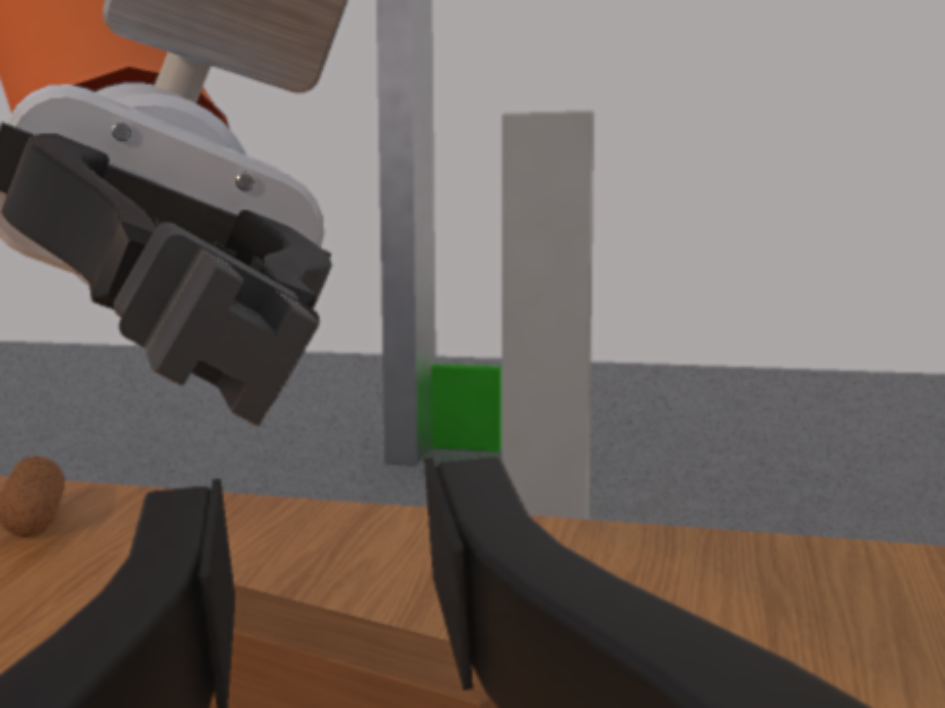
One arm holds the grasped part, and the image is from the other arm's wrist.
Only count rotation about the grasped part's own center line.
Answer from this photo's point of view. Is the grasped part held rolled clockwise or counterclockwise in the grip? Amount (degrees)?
clockwise, 8 degrees
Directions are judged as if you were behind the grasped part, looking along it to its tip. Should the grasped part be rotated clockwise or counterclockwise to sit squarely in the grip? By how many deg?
clockwise, 8 degrees
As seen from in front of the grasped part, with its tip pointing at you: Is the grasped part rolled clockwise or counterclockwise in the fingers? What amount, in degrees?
clockwise, 8 degrees
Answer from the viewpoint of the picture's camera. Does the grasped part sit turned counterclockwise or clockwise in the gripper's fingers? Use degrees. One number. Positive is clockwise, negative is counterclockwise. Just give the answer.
8
